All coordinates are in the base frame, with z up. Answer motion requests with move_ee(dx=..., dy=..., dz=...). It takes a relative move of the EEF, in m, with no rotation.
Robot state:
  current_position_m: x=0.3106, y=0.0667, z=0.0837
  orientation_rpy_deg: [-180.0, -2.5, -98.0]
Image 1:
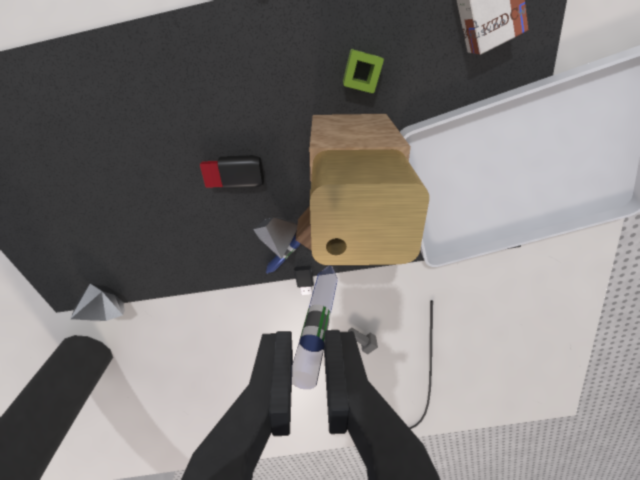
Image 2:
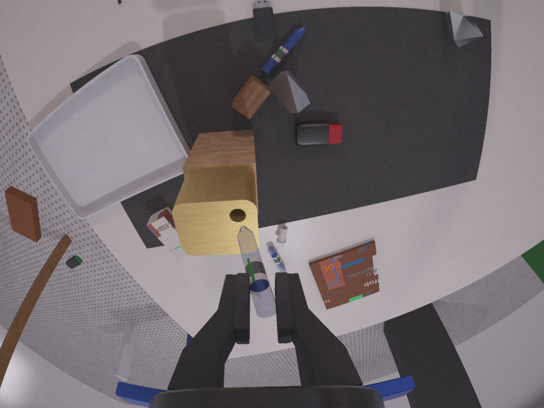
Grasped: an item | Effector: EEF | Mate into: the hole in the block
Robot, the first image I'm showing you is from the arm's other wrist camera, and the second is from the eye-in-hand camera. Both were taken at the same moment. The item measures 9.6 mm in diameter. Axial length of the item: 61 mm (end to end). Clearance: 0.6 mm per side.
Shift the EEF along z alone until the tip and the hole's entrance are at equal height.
move_ee(dx=0.0000, dy=0.0000, dz=-0.0146)
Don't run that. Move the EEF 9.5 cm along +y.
move_ee(dx=0.0000, dy=0.0950, dz=0.0000)
